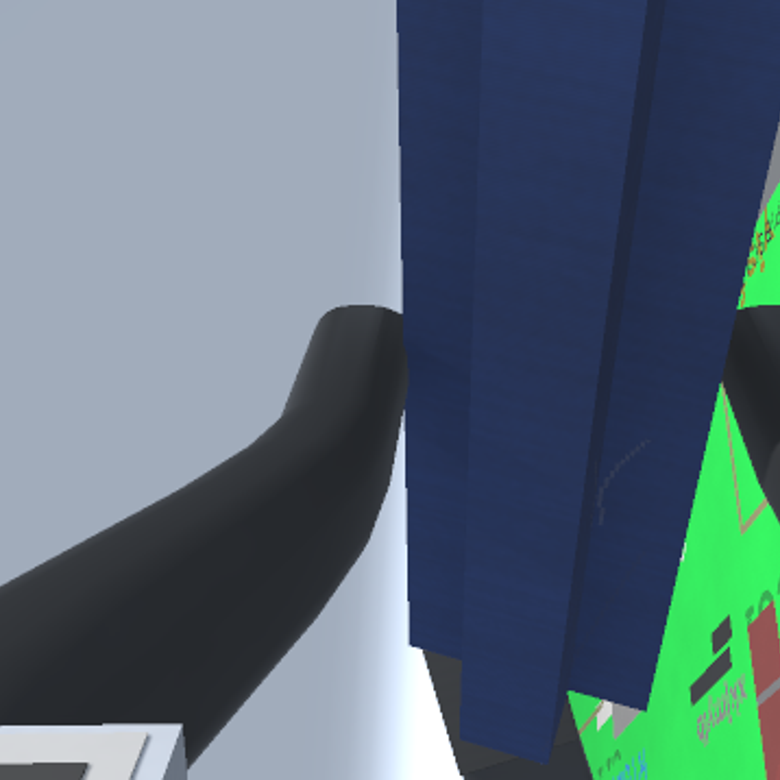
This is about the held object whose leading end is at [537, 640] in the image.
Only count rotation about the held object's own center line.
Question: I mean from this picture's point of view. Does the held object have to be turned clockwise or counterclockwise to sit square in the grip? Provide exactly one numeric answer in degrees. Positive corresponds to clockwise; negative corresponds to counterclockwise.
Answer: -16
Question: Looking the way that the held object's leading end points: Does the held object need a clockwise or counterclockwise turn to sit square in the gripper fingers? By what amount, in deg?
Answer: 16° counterclockwise
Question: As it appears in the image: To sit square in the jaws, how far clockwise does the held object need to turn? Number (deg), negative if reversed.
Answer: -16
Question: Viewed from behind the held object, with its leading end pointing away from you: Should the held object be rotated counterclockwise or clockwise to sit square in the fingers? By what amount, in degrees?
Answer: 16° counterclockwise
